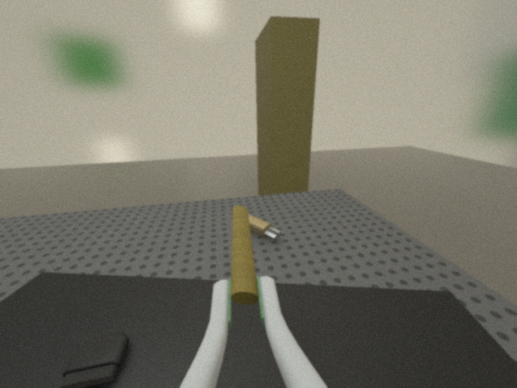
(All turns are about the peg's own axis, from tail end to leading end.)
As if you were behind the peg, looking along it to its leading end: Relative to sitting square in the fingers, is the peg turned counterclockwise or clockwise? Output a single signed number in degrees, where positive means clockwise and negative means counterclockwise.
18
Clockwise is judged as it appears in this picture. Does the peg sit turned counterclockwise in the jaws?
no
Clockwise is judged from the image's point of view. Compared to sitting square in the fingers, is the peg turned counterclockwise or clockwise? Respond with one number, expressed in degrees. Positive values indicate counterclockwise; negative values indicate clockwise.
-18
